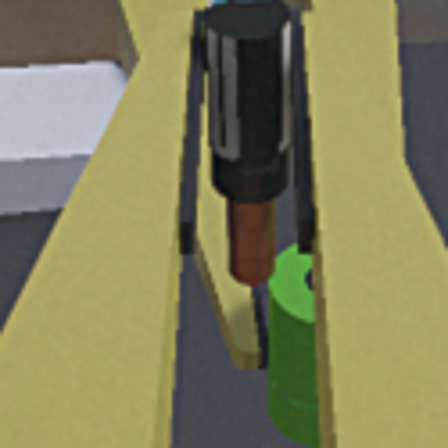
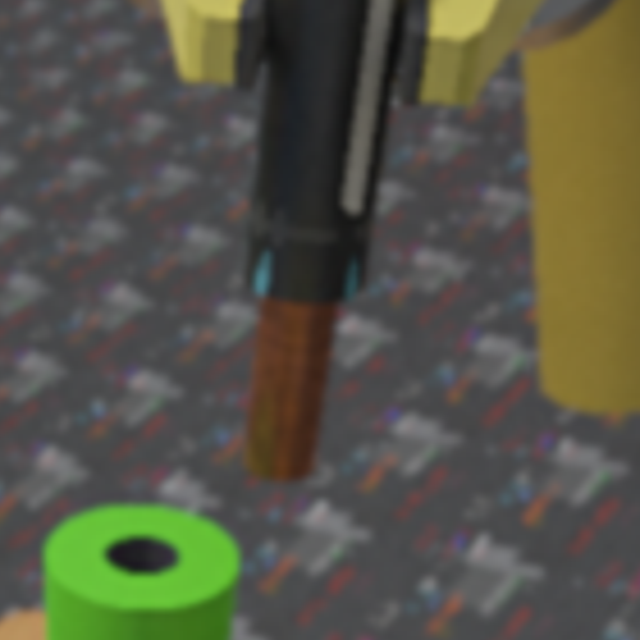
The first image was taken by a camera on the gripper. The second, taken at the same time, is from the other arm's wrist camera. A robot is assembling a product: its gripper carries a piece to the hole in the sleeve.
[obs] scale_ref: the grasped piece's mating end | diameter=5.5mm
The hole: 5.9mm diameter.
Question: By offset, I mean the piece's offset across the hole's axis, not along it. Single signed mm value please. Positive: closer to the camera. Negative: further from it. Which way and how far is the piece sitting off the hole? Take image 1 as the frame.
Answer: 5.0
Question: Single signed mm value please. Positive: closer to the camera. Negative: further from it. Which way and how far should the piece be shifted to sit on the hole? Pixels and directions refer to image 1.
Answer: -5.0
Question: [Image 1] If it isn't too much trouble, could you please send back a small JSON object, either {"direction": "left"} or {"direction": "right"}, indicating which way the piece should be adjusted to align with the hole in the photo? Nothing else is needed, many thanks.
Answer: {"direction": "right"}
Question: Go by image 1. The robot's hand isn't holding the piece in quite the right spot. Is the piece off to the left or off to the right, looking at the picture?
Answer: It's off to the left.
